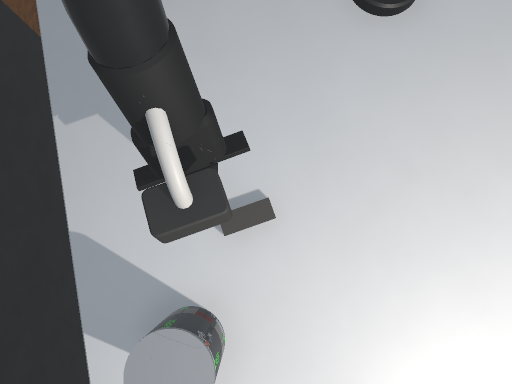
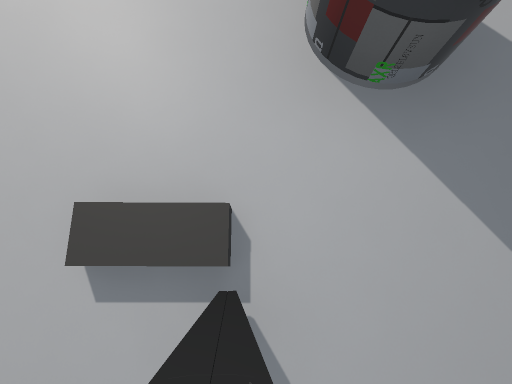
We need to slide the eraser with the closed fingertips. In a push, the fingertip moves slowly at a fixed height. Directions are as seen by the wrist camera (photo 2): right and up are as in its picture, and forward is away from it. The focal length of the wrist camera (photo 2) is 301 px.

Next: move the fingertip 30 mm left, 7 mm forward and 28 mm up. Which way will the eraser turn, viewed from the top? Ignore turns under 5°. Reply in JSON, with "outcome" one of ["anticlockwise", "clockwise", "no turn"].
{"outcome": "anticlockwise"}

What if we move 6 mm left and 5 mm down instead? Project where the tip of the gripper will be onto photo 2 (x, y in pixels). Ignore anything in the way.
[211, 320]

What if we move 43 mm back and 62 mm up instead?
[211, 117]
